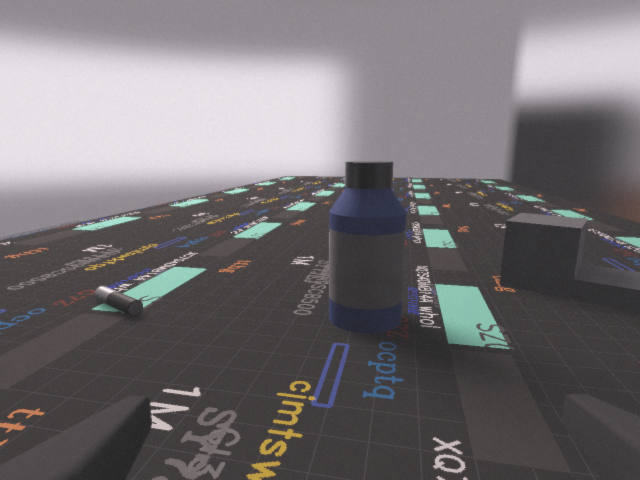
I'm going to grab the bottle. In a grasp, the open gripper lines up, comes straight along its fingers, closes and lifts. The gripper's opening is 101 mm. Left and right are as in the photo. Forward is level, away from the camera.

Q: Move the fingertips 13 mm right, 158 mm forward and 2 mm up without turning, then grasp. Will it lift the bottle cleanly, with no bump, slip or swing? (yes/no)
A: yes
